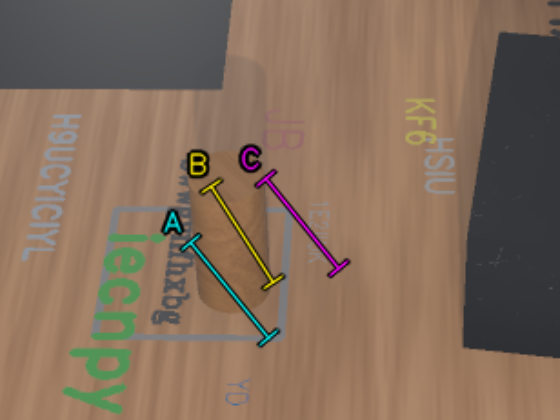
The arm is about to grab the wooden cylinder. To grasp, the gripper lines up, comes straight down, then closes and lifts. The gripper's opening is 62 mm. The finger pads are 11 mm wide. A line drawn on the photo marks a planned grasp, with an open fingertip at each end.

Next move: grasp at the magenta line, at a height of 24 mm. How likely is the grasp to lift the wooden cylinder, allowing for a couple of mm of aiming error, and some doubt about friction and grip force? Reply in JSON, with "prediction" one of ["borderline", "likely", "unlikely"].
{"prediction": "unlikely"}
